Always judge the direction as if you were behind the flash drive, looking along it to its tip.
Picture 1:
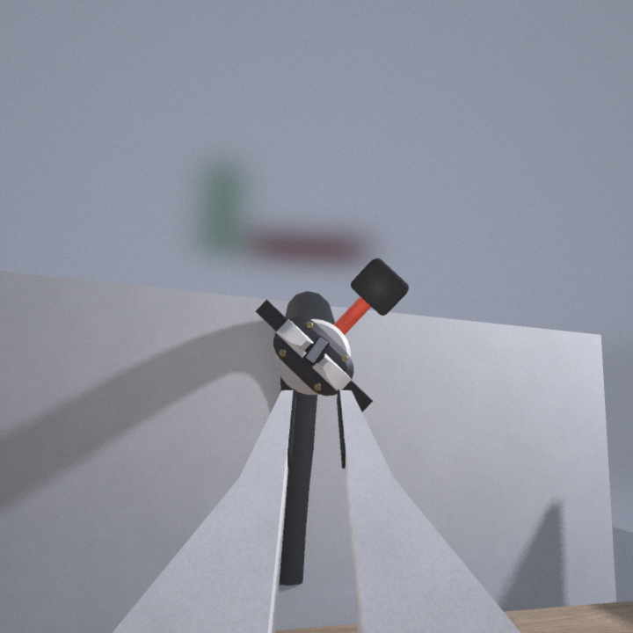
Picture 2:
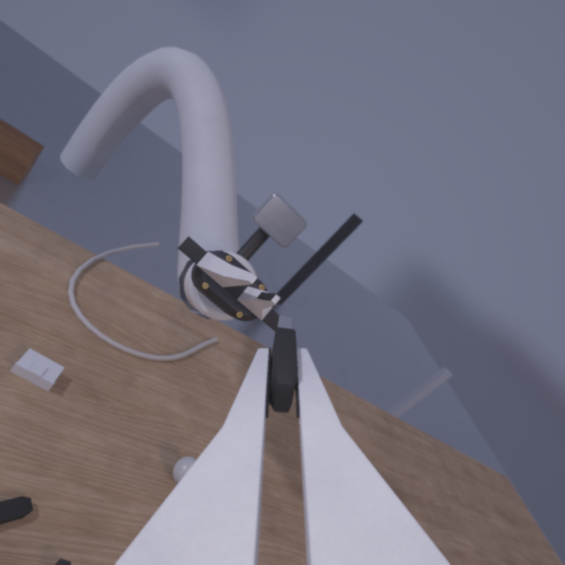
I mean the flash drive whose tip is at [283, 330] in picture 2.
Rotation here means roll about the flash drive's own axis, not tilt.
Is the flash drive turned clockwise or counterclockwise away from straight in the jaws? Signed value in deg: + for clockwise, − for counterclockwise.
8.4
